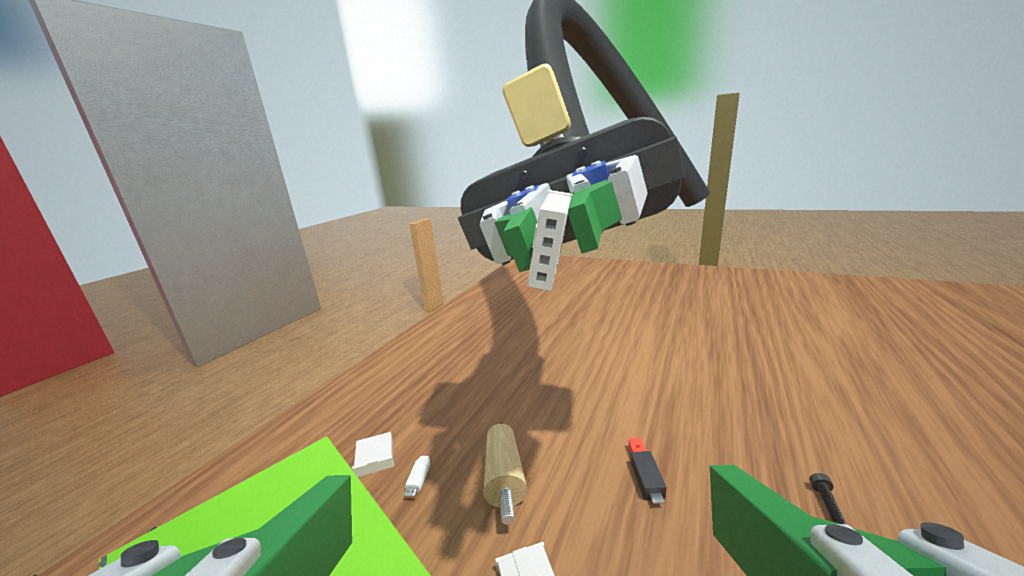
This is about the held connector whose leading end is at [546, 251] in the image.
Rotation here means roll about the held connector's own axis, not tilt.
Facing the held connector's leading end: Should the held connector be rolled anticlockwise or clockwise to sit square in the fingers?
Anticlockwise

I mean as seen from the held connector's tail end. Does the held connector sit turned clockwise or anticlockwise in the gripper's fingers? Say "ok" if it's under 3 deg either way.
Anticlockwise

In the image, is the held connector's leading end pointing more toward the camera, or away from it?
Toward

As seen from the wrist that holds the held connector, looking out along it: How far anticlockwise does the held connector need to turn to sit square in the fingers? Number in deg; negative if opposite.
-29
